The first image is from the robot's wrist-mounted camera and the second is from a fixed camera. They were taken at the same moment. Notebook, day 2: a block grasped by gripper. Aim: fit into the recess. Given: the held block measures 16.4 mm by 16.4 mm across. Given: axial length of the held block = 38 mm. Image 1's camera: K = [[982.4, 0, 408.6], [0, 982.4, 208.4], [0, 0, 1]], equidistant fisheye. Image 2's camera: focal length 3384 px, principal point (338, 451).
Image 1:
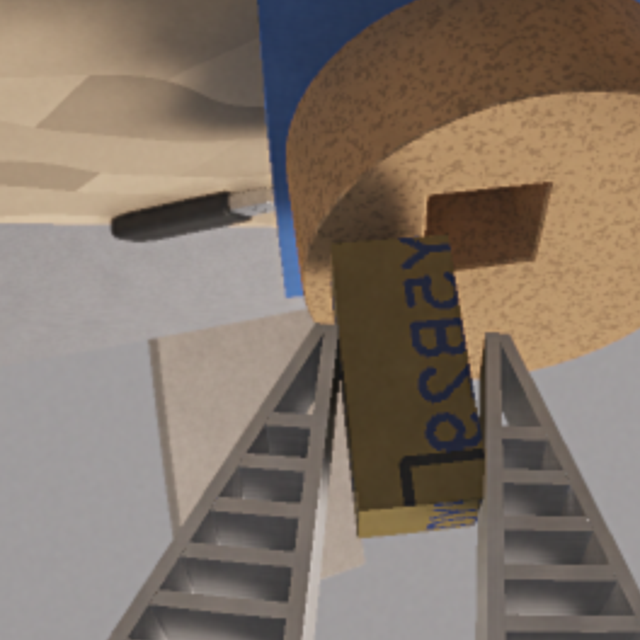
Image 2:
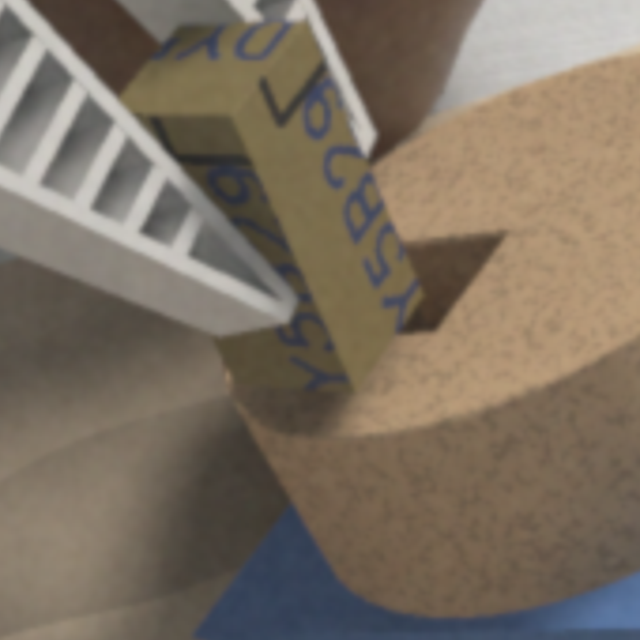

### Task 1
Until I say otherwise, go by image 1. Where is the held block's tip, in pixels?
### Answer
(387, 266)
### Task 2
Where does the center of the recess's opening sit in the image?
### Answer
(483, 230)
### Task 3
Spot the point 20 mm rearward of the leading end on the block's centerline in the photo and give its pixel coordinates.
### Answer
(404, 395)
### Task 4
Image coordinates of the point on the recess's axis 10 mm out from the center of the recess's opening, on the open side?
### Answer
(499, 283)
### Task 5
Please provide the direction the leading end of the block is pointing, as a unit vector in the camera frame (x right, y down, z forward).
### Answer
[-0.13, -0.85, 0.51]
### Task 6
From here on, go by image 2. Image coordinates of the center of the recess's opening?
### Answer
(408, 286)
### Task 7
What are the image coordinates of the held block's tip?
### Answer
(329, 340)
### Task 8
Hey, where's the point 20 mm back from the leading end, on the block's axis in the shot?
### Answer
(265, 199)
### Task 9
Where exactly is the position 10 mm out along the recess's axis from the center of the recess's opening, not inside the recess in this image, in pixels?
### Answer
(370, 216)
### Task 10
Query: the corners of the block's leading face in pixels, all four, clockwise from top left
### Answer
(303, 289), (423, 295), (356, 393), (234, 384)
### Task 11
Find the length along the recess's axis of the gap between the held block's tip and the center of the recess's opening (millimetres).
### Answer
4.3 mm
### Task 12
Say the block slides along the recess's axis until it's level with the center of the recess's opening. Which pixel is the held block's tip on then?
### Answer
(346, 370)
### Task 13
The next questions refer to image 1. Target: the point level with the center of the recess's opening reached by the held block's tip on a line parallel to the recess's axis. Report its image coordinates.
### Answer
(382, 243)
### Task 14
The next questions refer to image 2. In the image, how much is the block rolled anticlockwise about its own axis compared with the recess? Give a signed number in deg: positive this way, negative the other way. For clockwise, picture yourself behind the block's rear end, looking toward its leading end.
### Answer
0.0
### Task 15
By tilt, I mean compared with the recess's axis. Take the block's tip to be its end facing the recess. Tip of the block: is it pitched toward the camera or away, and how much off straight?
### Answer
Away, 8.2°
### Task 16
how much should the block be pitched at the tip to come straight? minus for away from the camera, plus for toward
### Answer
+8.2°
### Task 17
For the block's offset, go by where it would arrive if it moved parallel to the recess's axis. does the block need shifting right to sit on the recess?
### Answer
yes
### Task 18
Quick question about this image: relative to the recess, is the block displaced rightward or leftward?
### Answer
It's displaced leftward.
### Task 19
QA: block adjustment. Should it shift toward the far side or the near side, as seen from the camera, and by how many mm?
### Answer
Far side, 11.0 mm
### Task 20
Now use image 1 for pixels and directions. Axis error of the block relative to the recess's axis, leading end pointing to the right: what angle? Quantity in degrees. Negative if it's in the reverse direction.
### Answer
+4.3
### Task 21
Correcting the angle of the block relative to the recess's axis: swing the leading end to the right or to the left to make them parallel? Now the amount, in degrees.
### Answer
left, 4.3°
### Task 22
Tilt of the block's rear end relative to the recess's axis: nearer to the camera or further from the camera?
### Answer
further
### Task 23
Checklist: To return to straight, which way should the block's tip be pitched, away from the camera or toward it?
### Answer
The tip should be pitched 8.4° away from the camera.
